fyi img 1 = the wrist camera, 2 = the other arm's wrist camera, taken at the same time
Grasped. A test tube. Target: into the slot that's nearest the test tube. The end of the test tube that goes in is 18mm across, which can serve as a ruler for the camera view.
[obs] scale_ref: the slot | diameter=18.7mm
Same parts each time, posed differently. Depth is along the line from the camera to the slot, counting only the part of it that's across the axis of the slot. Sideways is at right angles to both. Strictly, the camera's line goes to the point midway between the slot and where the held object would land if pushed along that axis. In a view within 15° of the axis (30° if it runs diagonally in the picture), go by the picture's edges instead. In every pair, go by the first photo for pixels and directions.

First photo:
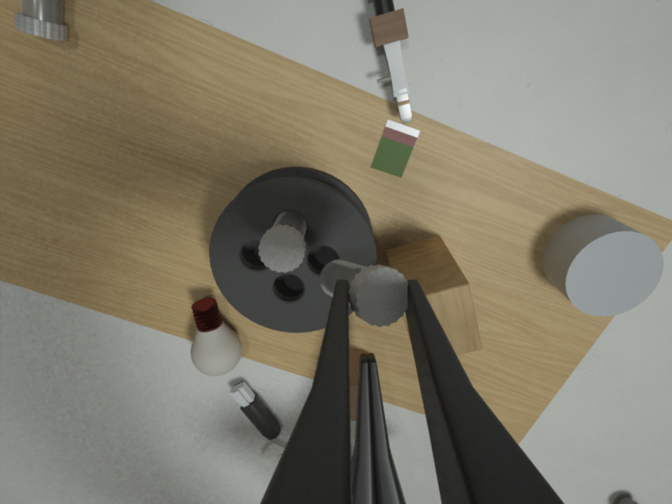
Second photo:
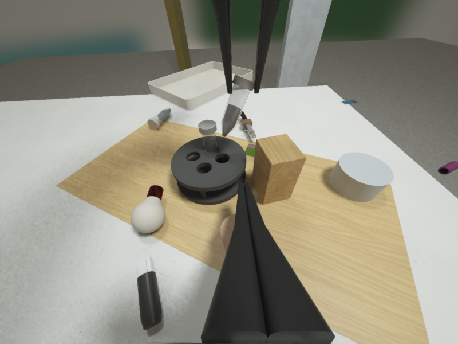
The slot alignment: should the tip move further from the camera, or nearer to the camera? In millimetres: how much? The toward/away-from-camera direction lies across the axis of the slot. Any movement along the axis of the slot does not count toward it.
Further, 6.0 mm
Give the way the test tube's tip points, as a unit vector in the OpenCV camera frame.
[-0.36, -0.09, 0.93]
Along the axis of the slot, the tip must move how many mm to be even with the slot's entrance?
28.6 mm

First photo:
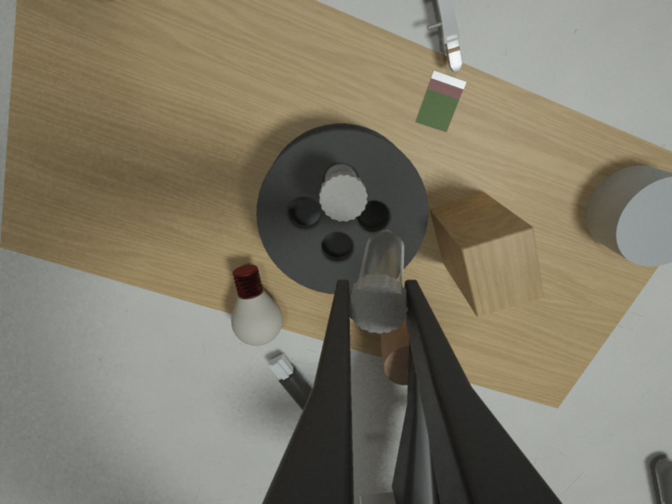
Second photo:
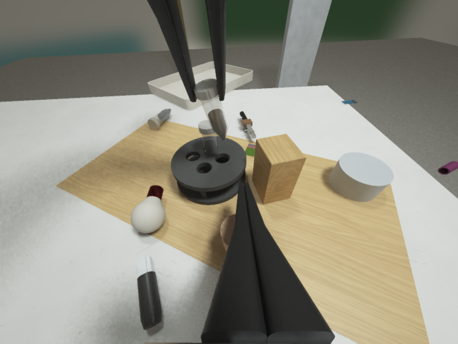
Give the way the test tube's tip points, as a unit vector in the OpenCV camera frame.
[0.15, -0.48, 0.86]
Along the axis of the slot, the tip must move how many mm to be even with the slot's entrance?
28.3 mm

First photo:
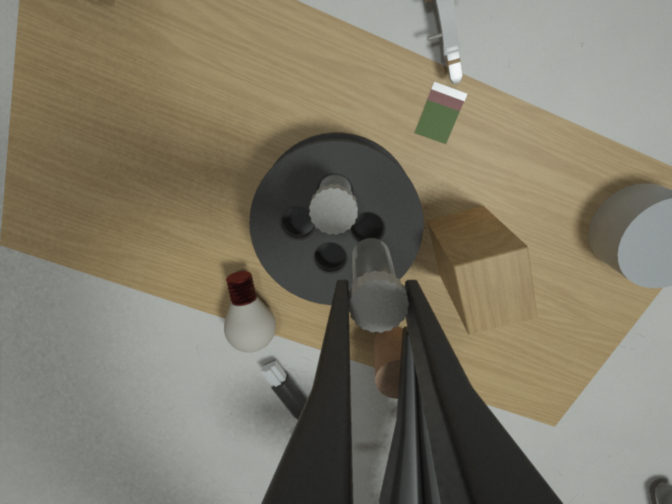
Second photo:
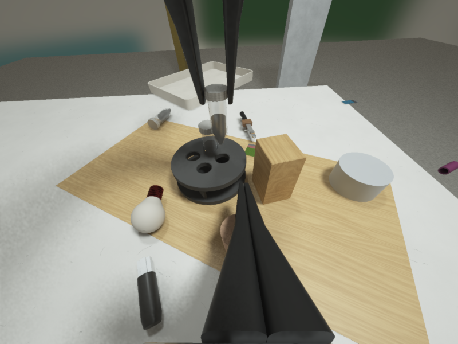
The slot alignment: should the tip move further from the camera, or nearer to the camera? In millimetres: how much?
Nearer, 0.2 mm
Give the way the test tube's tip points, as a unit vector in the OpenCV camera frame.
[0.01, -0.39, 0.92]
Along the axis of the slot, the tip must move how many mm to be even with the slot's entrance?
21.6 mm
